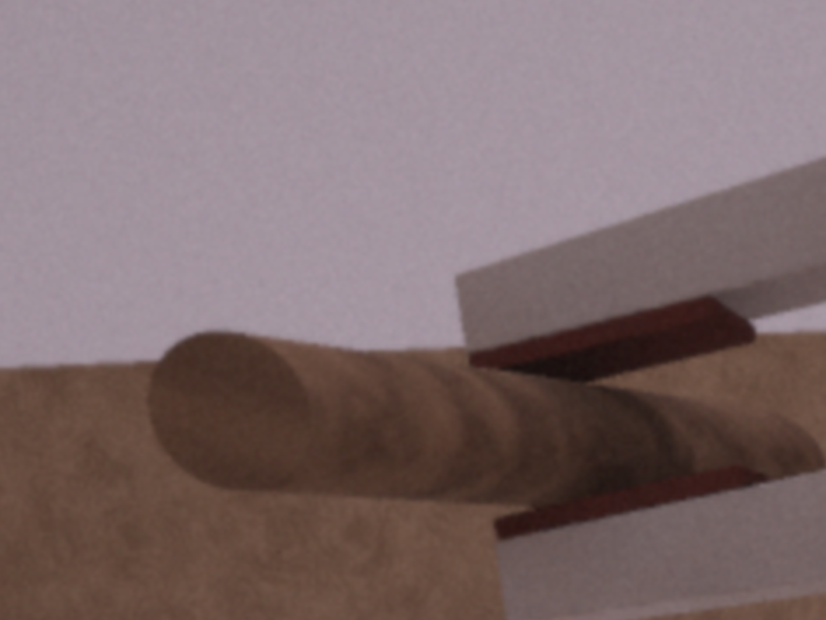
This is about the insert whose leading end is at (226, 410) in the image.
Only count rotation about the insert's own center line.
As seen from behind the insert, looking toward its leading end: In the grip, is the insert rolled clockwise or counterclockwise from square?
counterclockwise
